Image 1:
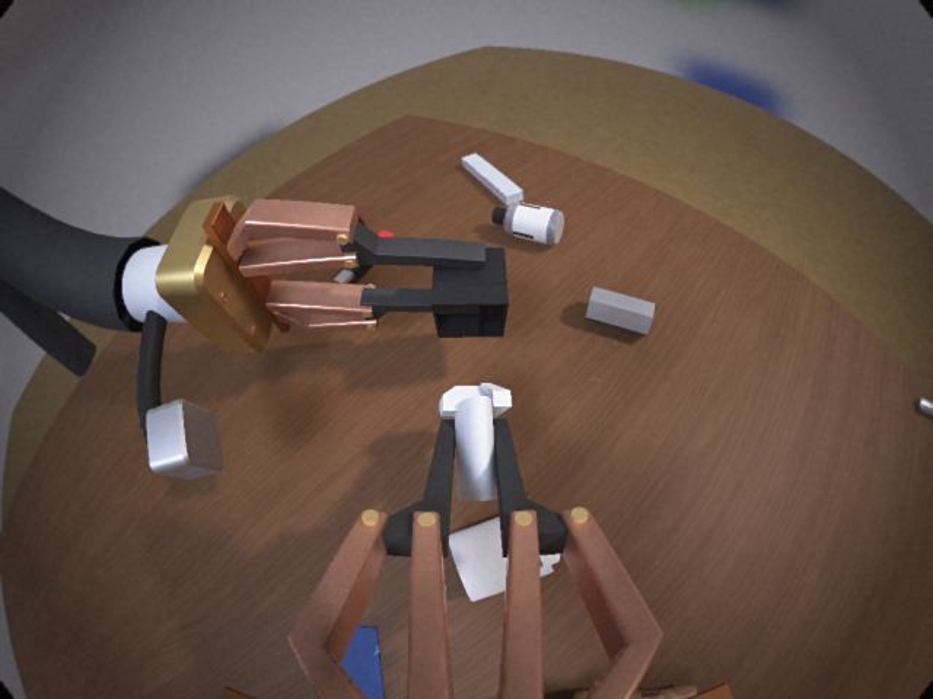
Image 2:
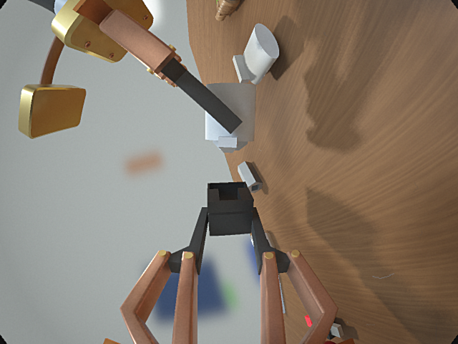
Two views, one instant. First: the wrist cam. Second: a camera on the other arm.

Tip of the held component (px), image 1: (471, 387)
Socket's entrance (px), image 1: (470, 322)
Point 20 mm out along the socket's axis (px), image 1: (470, 365)
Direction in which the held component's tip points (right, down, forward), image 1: [-0.04, -0.93, 0.37]
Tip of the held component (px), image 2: (229, 150)
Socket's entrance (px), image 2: (228, 190)
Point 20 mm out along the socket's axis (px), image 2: (228, 164)
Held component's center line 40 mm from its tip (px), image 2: (230, 90)
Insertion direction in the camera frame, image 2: [0.00, 0.94, 0.34]
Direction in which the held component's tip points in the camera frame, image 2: [-0.03, 0.95, 0.31]
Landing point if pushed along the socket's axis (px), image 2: (229, 190)
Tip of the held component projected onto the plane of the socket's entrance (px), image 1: (470, 322)
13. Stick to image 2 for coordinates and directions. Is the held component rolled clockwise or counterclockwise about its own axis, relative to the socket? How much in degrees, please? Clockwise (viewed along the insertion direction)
Clockwise, 12°
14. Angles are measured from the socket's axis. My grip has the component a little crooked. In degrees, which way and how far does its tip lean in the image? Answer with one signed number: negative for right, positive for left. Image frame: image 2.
2°
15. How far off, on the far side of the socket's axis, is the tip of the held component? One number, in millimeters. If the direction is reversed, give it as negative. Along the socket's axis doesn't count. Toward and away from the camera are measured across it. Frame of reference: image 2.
0
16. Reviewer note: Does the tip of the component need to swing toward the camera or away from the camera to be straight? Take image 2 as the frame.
The tip needs to swing 2° away from the camera.
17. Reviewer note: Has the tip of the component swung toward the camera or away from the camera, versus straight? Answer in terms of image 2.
The tip has swung 2° toward the camera.
